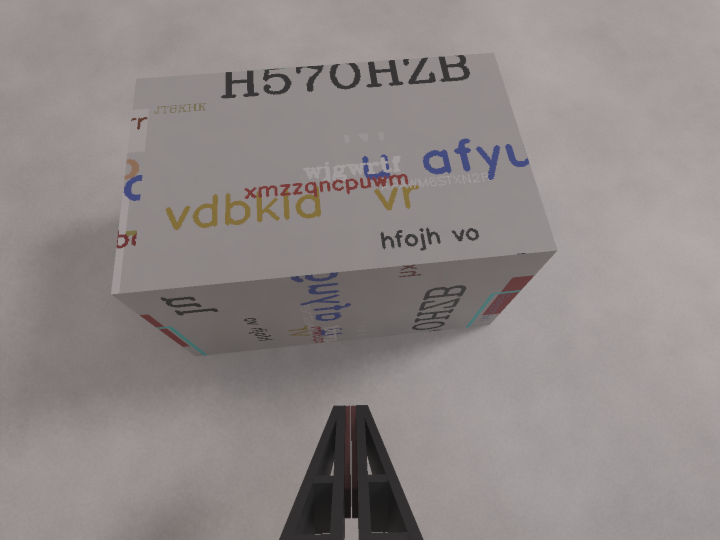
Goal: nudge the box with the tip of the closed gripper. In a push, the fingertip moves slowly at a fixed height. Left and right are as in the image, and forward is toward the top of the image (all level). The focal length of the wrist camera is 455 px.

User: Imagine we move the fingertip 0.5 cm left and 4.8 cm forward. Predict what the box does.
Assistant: It slides along with almost no turn.
